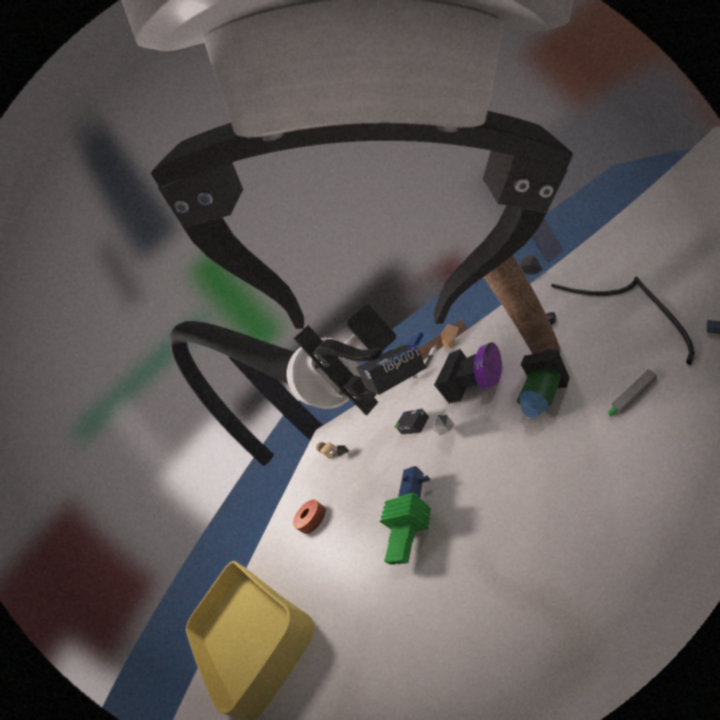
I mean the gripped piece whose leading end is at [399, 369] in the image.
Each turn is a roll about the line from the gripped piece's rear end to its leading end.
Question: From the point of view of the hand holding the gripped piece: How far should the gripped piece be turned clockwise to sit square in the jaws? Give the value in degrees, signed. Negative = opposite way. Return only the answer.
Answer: 17
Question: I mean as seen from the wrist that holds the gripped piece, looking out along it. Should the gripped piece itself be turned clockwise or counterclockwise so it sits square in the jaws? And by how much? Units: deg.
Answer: 17 degrees clockwise
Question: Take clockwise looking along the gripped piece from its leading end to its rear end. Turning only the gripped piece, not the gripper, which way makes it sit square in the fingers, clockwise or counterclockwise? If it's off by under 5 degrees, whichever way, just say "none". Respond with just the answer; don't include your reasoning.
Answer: counterclockwise
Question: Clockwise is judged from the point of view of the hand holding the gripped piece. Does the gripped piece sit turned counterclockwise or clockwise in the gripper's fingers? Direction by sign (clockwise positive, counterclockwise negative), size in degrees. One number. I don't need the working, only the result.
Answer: -17
